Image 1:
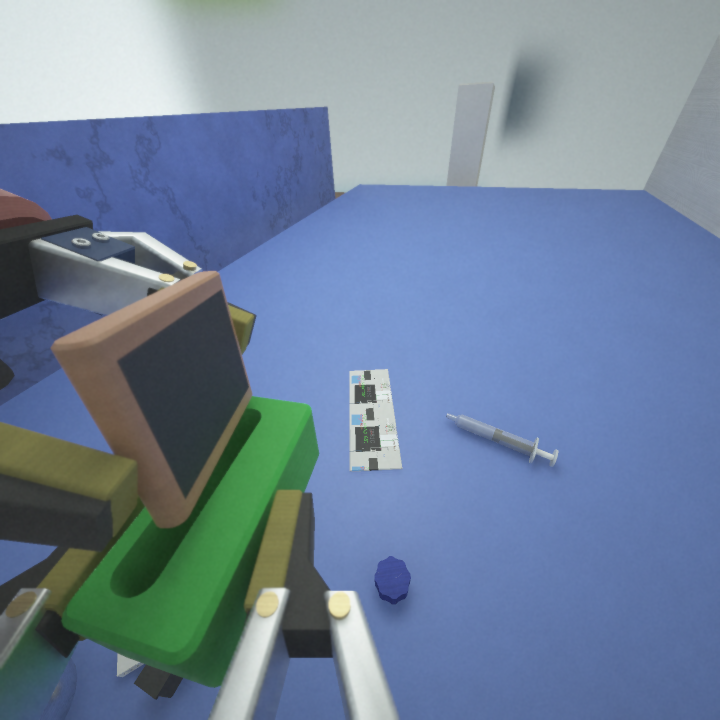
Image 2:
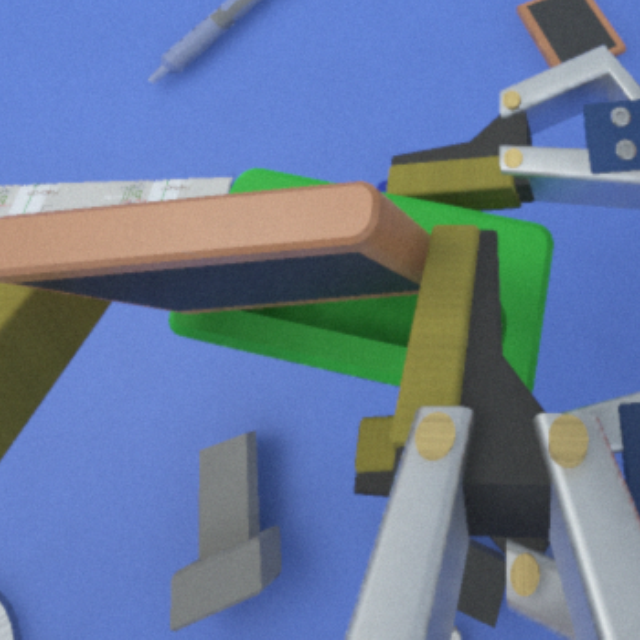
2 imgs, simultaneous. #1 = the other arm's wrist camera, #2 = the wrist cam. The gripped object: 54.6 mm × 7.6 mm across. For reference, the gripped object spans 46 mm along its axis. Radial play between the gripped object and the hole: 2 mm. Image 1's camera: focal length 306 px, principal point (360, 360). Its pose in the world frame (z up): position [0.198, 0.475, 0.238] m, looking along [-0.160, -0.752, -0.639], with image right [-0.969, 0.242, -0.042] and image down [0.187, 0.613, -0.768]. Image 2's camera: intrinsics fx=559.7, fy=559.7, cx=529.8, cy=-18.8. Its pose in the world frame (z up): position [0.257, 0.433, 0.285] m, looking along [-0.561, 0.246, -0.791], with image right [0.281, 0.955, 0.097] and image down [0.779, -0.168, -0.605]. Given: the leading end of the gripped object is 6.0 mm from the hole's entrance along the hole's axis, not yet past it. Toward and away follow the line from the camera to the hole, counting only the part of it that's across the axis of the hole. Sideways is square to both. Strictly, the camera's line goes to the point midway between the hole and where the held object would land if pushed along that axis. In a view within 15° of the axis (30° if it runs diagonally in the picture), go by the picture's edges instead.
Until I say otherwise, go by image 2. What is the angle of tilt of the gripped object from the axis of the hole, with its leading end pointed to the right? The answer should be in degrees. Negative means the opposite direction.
+8
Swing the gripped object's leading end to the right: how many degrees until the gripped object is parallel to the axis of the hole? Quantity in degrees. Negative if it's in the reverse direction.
-8
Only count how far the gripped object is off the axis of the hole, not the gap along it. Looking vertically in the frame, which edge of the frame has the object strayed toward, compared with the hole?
The top edge
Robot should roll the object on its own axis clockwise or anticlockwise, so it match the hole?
clockwise
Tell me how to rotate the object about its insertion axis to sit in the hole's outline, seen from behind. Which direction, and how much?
Clockwise, 14 degrees
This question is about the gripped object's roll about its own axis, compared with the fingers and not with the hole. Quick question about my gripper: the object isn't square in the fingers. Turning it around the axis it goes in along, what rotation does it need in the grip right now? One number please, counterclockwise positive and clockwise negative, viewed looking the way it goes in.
-5°
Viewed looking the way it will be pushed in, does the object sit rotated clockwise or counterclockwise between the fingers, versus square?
counterclockwise
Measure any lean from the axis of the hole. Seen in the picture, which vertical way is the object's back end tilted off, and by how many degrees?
Down, 2°
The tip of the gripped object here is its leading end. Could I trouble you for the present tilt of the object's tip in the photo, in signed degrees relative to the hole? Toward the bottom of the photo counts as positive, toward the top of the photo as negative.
-2°
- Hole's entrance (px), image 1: (202, 478)
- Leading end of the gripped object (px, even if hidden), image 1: (216, 443)
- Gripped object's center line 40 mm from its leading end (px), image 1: (169, 320)
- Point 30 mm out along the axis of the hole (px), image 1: (160, 406)
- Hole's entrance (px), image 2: (362, 301)
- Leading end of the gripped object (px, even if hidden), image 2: (317, 281)
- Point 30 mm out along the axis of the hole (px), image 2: (324, 271)
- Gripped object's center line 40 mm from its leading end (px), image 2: (195, 237)
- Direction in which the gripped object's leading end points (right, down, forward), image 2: [0.10, 0.58, 0.81]
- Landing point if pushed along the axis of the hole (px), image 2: (324, 286)
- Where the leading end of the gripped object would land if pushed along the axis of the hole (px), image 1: (222, 456)
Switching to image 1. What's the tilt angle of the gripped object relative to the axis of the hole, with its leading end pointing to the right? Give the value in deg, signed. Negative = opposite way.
-4
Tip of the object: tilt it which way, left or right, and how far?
4° to the right
